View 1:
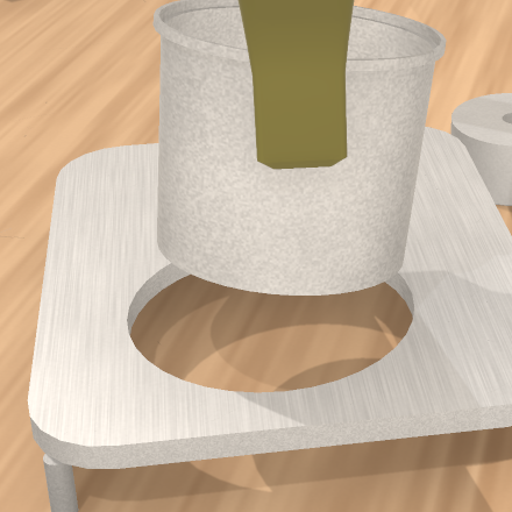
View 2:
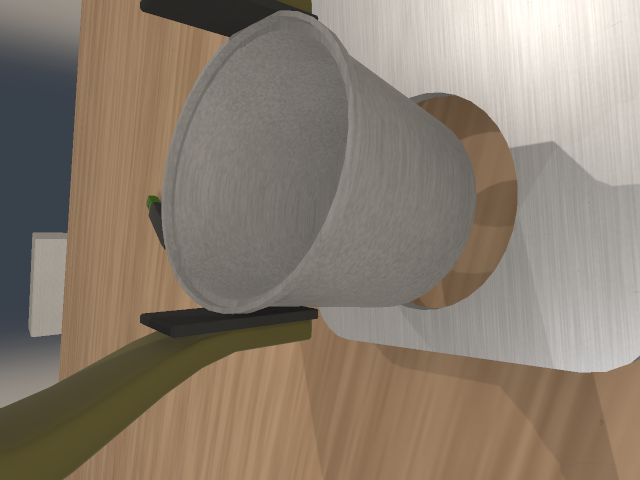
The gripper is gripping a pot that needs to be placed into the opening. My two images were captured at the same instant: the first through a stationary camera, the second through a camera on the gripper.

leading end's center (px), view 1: (281, 245)
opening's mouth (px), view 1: (271, 306)
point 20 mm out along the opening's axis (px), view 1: (267, 224)
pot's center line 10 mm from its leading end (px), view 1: (285, 200)
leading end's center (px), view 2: (383, 208)
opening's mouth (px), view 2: (416, 202)
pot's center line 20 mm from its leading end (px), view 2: (331, 191)
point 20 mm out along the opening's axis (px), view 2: (365, 198)
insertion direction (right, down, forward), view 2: [0.78, 0.00, 0.62]
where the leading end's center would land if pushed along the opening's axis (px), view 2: (423, 210)
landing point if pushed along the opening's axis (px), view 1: (284, 312)
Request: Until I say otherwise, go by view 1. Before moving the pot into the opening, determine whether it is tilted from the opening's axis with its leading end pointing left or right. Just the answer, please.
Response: left
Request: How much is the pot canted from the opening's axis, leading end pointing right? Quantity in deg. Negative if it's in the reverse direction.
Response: -7
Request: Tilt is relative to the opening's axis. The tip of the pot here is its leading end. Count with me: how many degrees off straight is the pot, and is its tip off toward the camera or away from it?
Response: 8 degrees, toward the camera.
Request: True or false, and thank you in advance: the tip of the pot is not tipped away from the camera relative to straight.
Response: True
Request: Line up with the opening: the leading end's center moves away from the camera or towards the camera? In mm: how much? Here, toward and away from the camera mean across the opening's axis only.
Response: 2.5 mm away
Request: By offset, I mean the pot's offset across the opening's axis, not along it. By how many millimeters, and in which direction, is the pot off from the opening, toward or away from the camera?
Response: 2.5 mm toward the camera
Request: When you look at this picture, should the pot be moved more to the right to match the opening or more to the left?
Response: left
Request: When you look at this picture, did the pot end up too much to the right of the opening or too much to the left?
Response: right
